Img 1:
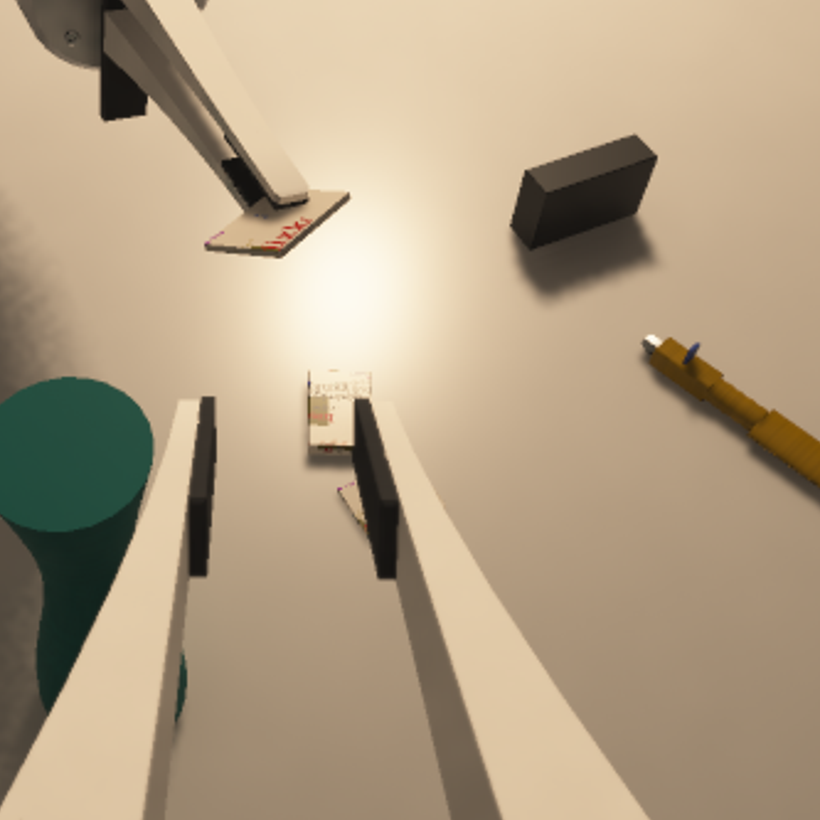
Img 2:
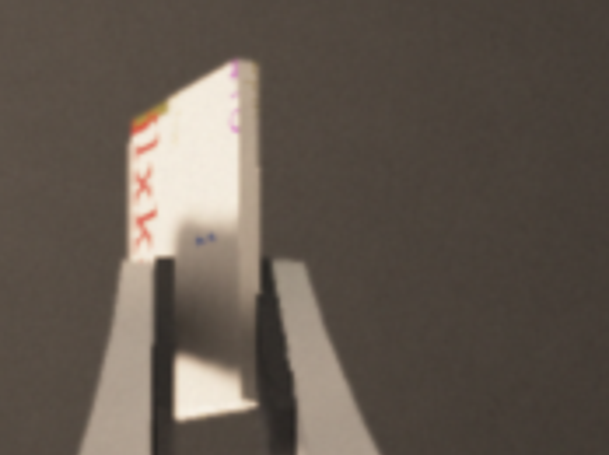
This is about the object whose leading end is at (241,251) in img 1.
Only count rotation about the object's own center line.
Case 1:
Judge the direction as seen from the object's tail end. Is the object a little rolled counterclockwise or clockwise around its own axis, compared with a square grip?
Clockwise

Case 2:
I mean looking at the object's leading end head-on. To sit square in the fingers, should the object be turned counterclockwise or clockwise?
Clockwise

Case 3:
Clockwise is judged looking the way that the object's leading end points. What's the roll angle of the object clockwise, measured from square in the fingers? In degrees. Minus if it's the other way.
25
